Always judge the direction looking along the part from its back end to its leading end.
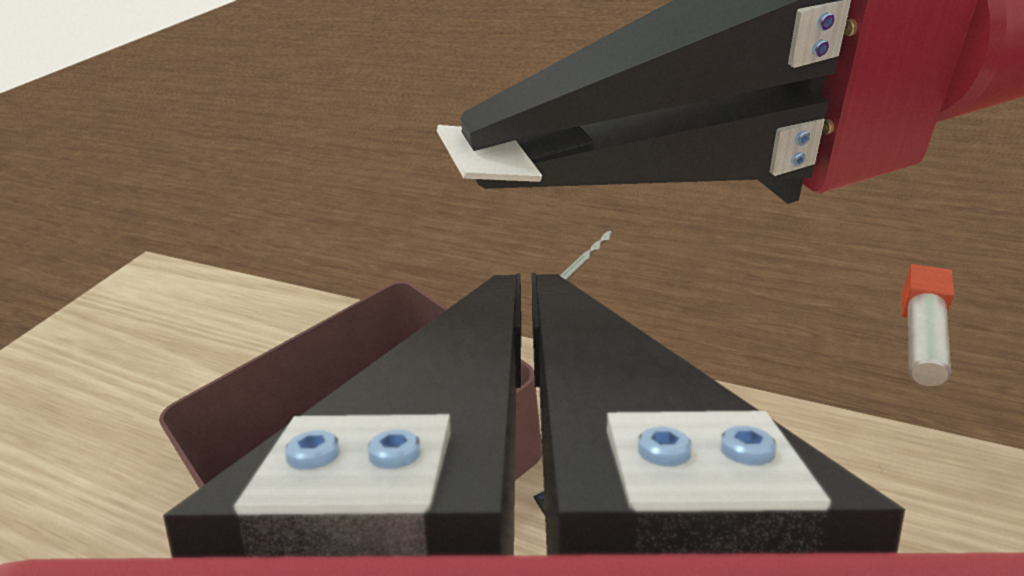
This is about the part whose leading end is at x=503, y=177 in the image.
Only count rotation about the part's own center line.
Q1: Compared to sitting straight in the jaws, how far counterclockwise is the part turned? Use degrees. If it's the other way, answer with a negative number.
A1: 19.4

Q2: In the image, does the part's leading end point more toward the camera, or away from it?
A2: Toward
